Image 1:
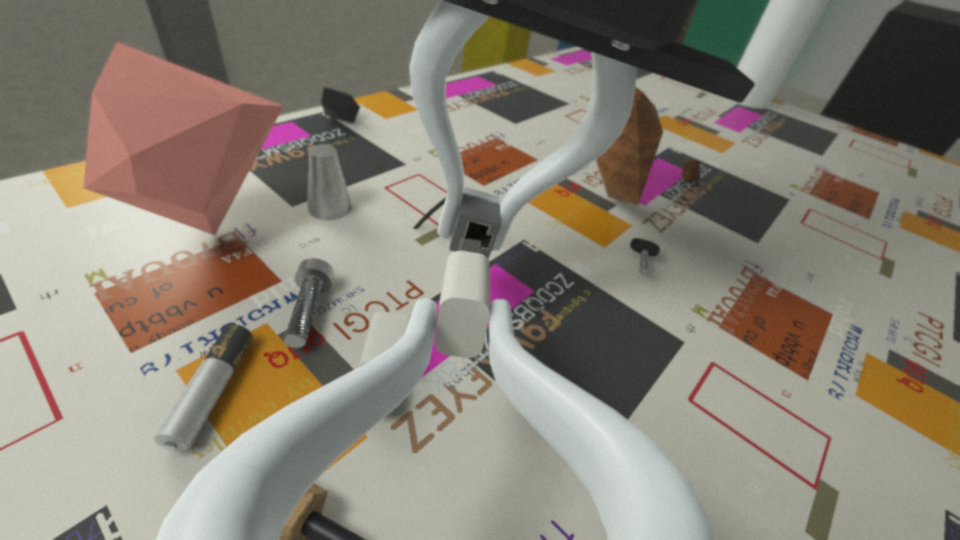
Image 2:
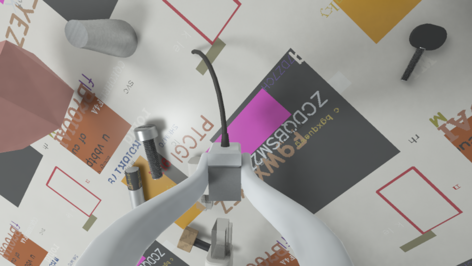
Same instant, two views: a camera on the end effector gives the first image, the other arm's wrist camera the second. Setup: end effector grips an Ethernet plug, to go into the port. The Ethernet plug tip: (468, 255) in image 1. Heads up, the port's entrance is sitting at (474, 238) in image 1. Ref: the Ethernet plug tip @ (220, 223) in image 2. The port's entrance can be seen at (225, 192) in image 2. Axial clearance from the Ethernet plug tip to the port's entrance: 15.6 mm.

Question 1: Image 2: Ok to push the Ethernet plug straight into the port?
No. Swing the Ethernet plug's tail end 2.5° to the right and 6.1° further from the camera, pivoting on its tip. Turn it 8.2° clockwise, as seen from its tail end. Shift the Ethernet plug 2.6 mm to the right and 2.1 mm further from the camera. Then guide it straight in.
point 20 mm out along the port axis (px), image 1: (473, 270)
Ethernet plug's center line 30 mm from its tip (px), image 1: (463, 307)
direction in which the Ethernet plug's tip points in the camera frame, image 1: [0.02, -0.48, 0.88]
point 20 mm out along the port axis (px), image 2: (226, 228)
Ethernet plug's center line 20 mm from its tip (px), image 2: (219, 260)
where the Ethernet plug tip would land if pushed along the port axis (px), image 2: (220, 195)
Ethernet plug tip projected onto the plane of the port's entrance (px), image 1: (469, 230)

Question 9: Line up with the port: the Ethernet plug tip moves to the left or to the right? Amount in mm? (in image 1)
right, 1.9 mm

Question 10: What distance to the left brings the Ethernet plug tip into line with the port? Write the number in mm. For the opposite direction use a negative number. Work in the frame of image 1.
-1.9

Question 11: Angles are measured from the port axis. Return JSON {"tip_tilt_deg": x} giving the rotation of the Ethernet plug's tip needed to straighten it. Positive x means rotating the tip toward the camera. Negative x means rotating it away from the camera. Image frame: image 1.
{"tip_tilt_deg": 6.6}

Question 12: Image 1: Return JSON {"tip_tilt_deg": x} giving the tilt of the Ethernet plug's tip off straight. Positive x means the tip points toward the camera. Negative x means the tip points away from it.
{"tip_tilt_deg": -6.6}
